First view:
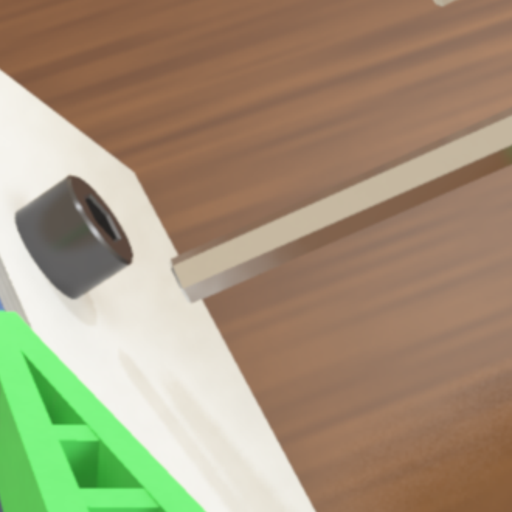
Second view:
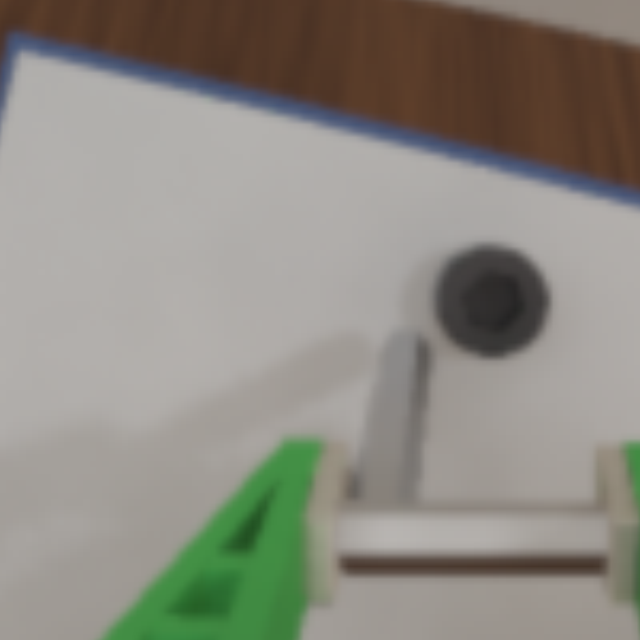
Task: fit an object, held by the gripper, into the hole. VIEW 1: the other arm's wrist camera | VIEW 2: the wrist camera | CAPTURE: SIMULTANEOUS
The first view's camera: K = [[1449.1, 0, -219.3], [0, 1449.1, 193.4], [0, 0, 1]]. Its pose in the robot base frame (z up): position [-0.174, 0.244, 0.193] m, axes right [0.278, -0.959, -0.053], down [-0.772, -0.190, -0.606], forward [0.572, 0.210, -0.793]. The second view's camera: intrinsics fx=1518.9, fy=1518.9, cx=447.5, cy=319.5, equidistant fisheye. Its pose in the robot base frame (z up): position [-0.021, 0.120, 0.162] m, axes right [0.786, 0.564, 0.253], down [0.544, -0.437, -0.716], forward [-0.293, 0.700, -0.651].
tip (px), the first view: (178, 282)
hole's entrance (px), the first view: (102, 217)
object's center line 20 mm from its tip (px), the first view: (343, 209)
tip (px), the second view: (406, 351)
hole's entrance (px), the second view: (494, 302)
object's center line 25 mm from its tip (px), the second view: (394, 427)
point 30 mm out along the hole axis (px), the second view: (533, 326)
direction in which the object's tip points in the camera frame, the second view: [0.02, -0.27, 0.96]
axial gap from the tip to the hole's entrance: 3 mm
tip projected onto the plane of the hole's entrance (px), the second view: (404, 348)
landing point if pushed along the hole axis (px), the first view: (160, 293)
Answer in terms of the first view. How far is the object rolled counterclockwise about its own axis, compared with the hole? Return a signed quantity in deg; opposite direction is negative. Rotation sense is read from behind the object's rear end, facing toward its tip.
15
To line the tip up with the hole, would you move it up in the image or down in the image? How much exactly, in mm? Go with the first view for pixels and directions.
11 mm up
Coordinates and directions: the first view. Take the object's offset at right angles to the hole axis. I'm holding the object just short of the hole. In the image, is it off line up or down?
down
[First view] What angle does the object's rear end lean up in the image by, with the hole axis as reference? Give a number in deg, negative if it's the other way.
-9
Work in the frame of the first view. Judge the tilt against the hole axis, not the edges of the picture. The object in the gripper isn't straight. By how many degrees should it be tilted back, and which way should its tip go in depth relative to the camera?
9°, tip away from the camera
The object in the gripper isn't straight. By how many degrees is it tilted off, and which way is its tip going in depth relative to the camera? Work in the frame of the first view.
9°, tip toward the camera
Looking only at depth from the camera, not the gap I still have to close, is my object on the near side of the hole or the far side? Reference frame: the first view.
It's on the far side.
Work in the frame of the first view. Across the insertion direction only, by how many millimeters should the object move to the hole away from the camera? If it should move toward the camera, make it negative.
-2 mm
